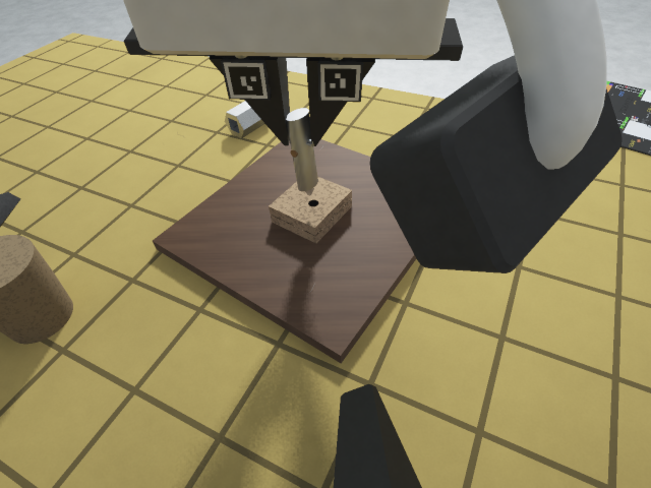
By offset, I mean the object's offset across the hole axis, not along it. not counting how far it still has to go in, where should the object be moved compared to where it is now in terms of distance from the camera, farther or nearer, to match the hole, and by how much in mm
farther, 2.5 mm
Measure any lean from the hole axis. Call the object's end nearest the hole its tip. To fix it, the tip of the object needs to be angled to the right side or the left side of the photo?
It needs to be angled to the left side.
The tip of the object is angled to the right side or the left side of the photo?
It is angled to the right side.
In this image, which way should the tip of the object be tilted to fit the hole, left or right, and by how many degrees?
Left, 2 degrees
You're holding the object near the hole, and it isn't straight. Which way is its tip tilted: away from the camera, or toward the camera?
toward
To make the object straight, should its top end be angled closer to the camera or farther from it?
It should be angled closer to the camera.
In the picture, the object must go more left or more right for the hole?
More right
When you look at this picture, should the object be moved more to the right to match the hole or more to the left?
right
